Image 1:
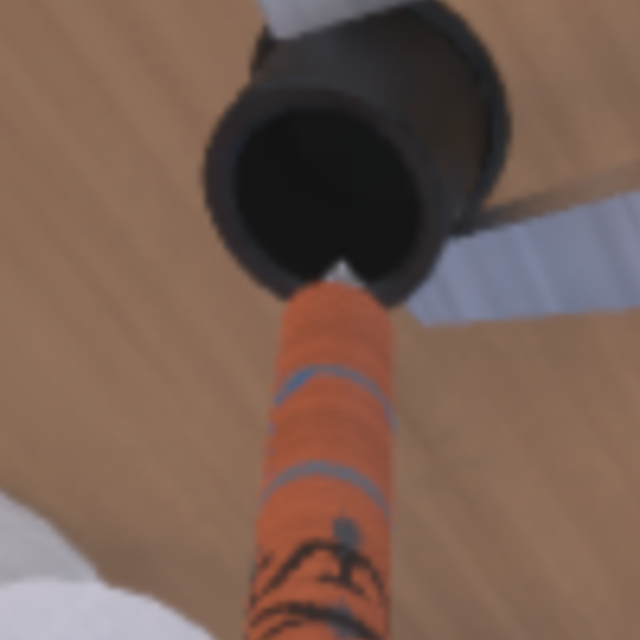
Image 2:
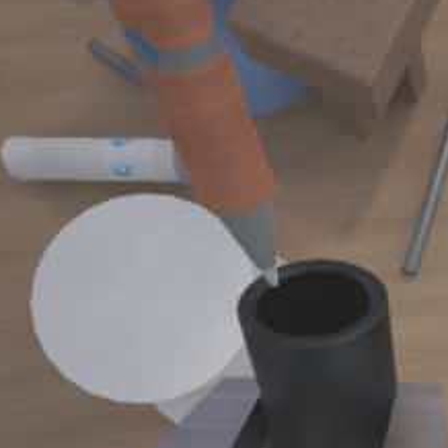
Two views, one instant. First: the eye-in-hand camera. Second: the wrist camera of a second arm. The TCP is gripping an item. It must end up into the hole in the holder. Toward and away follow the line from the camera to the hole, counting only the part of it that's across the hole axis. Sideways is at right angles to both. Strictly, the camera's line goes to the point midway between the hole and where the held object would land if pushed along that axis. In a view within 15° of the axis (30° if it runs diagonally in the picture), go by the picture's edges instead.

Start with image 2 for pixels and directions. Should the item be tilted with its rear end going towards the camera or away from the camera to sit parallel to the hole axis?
Away
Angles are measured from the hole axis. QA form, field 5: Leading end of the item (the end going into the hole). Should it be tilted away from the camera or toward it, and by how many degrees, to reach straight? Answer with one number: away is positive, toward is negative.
-6°
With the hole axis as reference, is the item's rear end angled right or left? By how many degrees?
6° left
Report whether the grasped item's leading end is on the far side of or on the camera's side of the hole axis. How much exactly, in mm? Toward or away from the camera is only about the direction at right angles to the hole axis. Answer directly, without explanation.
2.0 mm to the far side
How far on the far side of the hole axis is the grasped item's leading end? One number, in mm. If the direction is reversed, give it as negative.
+2.0
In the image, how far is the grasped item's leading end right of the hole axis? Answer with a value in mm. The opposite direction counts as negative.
-3.7
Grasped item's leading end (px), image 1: [342, 269]
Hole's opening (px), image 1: [325, 203]
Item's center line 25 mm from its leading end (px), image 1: [332, 413]
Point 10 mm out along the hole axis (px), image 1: [296, 250]
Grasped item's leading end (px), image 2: [274, 284]
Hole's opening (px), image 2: [313, 298]
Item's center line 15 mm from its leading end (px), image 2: [226, 166]
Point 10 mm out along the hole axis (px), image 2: [297, 218]
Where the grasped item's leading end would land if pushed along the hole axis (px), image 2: [276, 293]
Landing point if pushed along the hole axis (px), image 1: [345, 264]
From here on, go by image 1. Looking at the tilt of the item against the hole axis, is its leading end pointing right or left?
Left
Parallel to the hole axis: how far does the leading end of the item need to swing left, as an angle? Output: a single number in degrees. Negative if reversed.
-8
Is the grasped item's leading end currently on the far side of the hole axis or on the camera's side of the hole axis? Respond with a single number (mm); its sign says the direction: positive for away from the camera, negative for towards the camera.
+2.9
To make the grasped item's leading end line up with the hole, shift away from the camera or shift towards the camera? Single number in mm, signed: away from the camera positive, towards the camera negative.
-2.9
